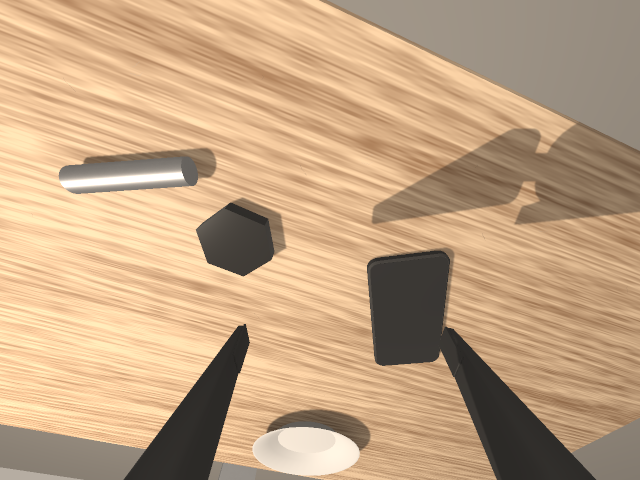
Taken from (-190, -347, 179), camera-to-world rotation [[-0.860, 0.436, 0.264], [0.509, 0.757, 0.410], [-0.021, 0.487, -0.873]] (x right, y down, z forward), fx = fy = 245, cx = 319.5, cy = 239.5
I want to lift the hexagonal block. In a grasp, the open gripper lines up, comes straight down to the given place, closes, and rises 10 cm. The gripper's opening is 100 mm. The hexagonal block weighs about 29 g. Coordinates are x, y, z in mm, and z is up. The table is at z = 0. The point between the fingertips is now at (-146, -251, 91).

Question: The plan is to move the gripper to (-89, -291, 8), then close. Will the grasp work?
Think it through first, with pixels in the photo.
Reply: Open fingertips: (191, 243) and (313, 244)
Their height above the table: 8 mm
Way in: clear.
The fingers overlap it by 5 mm from their tips.
Width at the pads: 53 mm
Once gripped, the pads press on it head-on.
Weight: about 29 g
Center of mass: (237, 241), 2 mm horizontally from the middle of where it's gripped
The pads can hold that.
Answer: Yes
